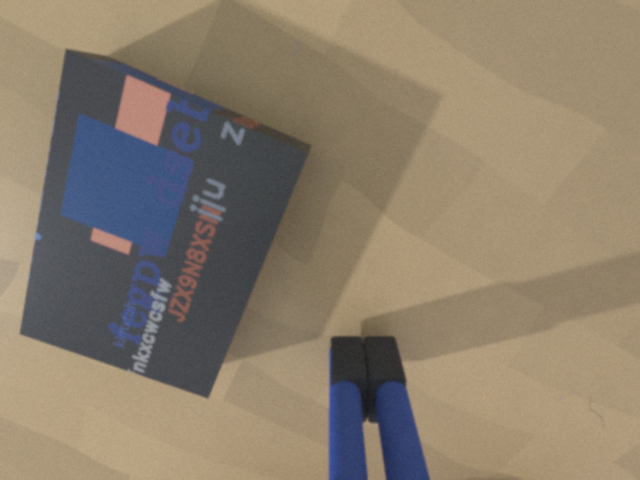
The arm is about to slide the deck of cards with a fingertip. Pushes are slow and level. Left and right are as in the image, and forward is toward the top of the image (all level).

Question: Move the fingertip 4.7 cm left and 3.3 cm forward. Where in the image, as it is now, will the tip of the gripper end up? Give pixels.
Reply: [216, 268]

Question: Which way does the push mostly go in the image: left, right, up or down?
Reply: left

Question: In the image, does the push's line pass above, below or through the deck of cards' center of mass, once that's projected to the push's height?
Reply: Through it

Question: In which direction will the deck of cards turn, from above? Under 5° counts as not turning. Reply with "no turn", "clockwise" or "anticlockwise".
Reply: no turn
